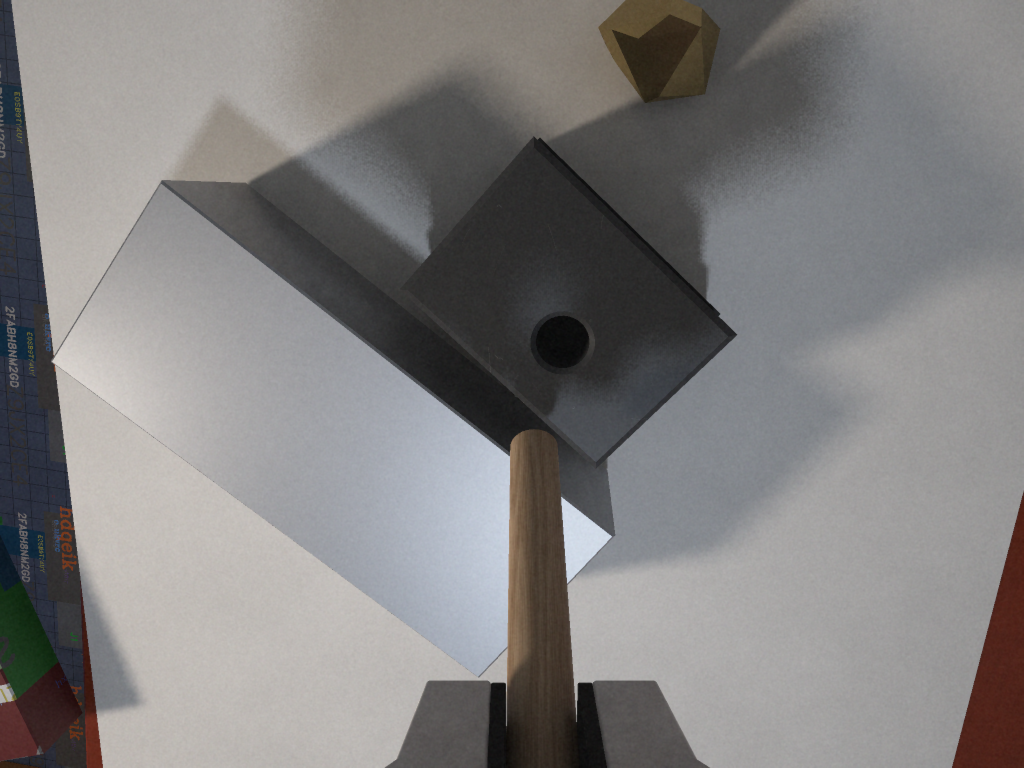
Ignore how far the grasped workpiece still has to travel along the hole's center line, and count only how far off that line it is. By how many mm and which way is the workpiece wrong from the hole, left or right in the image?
3.4 mm left
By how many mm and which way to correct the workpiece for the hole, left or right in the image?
3.4 mm right
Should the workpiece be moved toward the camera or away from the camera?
toward the camera
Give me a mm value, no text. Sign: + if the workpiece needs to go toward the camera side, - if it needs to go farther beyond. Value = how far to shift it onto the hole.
20.4
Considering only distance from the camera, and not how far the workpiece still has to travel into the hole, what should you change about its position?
Move it closer to the camera
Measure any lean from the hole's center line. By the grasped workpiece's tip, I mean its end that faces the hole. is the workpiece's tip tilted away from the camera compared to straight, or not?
no
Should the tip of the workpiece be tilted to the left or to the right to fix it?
The tip should be tilted to the right.
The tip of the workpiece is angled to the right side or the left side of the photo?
It is angled to the left side.
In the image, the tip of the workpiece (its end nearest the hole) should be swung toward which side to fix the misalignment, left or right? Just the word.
right
